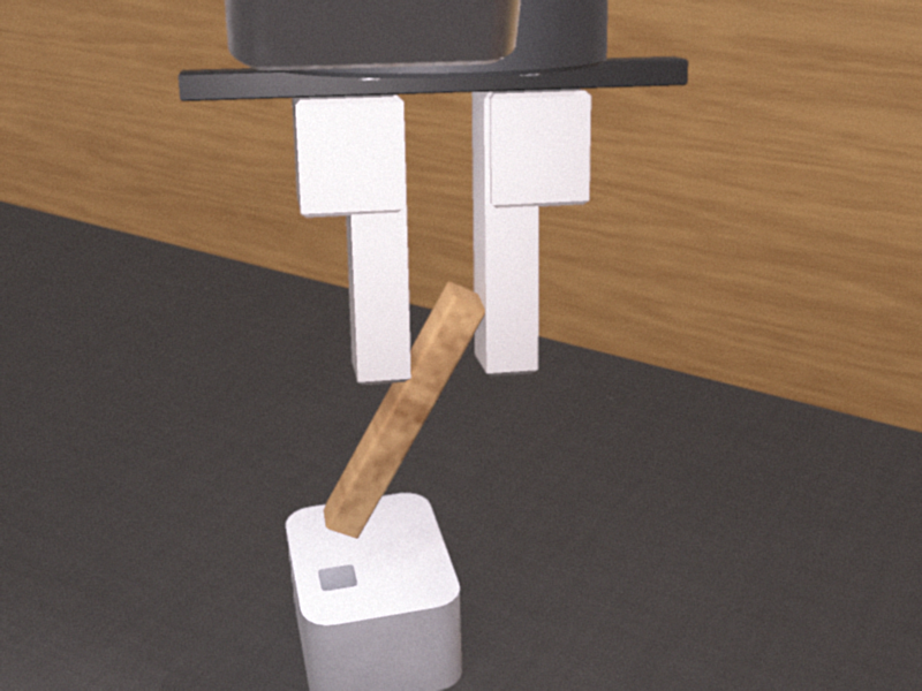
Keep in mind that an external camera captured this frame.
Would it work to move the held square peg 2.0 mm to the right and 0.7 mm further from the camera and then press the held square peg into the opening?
No. That move goes the wrong way. Tilt the held square peg's top 30 degrees to the left and 3 degrees nearer to the camera, pivoting on its leading end. Turn it 3 degrees anticlockwise, as seen from its top. Move the held square peg 2.0 mm to the left and 0.7 mm further from the camera. Then guide it straight in.
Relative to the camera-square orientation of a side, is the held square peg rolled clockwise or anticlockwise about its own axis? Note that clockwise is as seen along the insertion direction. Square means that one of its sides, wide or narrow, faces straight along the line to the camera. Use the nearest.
anticlockwise
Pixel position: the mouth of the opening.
x=337, y=577
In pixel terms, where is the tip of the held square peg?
x=340, y=523
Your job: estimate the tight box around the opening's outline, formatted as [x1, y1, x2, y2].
[316, 563, 358, 592]
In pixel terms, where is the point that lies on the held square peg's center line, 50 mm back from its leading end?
x=432, y=359
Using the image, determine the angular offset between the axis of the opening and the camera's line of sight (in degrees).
52 degrees
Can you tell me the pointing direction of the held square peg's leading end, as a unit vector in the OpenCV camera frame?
[-0.46, 0.83, 0.31]
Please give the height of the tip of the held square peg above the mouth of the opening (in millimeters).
17.3 mm
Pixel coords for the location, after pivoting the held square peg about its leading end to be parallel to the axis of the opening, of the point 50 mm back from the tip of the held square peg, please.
x=325, y=347
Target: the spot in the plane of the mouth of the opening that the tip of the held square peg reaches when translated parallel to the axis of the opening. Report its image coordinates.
x=345, y=578
